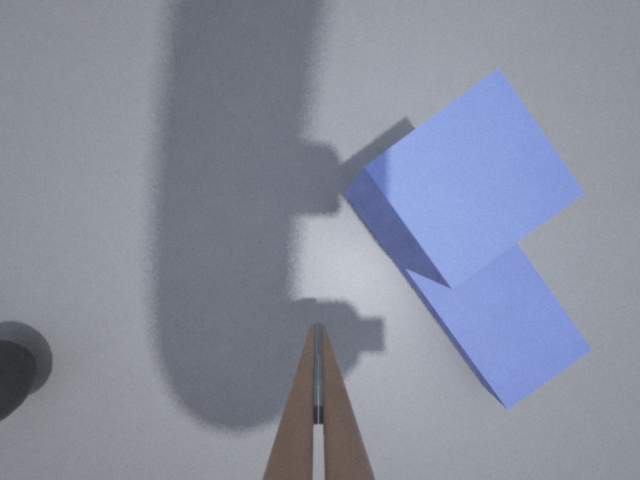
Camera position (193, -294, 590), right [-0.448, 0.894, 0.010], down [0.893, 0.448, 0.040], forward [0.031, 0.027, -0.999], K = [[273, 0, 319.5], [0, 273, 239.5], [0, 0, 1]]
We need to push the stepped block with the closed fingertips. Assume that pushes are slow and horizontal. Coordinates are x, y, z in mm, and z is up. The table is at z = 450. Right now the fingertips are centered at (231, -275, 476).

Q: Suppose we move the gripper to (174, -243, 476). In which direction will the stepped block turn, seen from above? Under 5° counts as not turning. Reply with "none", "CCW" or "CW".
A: none

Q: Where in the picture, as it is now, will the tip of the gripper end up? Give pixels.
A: (446, 242)

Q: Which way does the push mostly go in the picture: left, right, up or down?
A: right

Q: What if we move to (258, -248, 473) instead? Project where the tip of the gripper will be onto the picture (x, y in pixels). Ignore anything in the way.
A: (344, 407)

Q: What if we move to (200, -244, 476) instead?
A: (415, 296)

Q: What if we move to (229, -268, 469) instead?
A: (332, 326)

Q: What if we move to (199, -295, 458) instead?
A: (310, 238)

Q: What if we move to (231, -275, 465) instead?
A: (317, 321)

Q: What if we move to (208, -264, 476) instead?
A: (365, 292)

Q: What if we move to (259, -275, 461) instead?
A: (292, 368)
